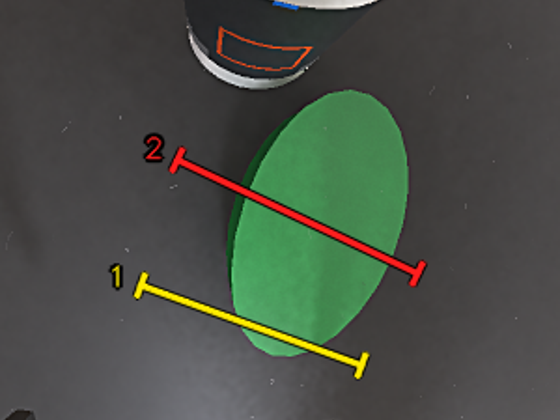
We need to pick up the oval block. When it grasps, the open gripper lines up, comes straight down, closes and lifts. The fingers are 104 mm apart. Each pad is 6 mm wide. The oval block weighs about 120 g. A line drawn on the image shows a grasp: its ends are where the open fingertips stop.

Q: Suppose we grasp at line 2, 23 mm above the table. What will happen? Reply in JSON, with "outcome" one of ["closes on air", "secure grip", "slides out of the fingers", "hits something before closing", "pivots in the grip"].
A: {"outcome": "secure grip"}
